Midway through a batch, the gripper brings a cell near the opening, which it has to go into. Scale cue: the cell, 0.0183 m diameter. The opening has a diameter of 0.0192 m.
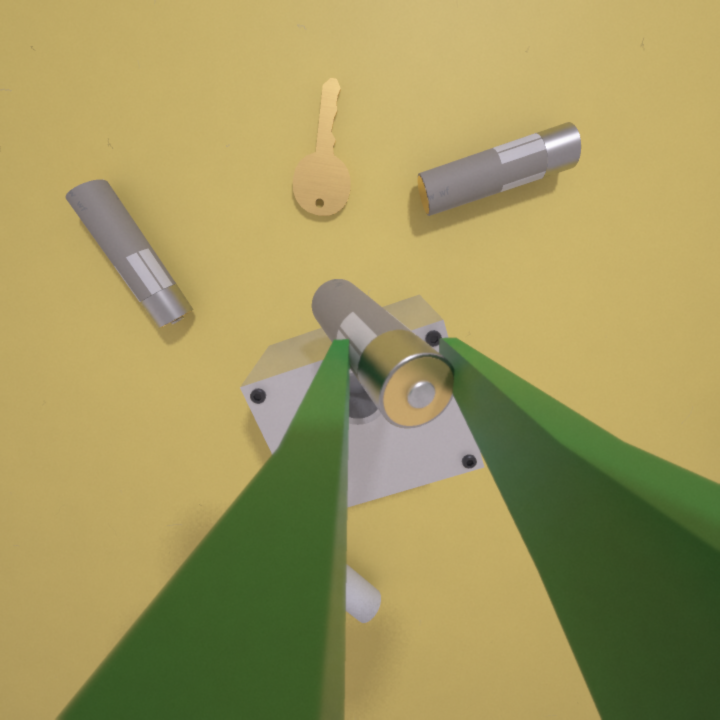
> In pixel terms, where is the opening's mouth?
(358, 399)

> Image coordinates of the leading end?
(336, 304)

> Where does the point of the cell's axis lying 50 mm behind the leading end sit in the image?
(391, 363)

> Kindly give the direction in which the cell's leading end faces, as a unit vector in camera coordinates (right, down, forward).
[-0.32, -0.41, 0.85]

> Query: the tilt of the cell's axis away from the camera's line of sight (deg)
23.1°

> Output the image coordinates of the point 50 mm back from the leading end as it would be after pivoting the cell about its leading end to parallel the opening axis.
(328, 345)

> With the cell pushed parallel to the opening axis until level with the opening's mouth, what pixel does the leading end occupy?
(337, 302)

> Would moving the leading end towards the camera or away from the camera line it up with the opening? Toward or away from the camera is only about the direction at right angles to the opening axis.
Away

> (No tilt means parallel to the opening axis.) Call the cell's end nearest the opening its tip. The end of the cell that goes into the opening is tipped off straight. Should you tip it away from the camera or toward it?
away

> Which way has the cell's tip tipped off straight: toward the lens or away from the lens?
Toward the lens, by 5.7°.

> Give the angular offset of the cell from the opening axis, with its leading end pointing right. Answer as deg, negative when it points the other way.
-18.2

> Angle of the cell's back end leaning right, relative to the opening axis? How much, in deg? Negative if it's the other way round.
18.2
